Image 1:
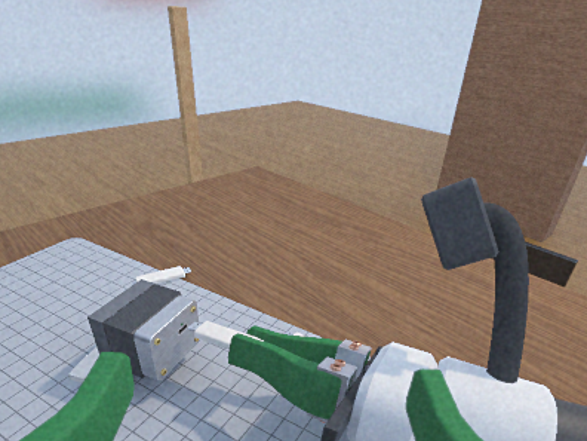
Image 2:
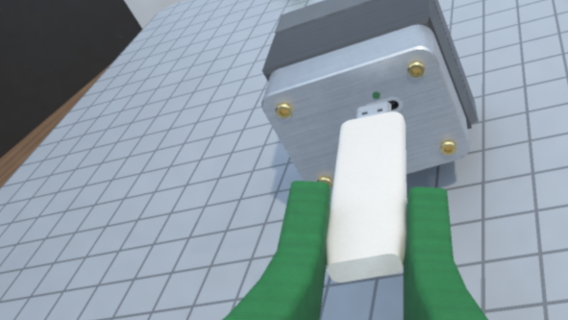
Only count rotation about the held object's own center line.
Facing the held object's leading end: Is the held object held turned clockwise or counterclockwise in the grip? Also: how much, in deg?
clockwise, 18°
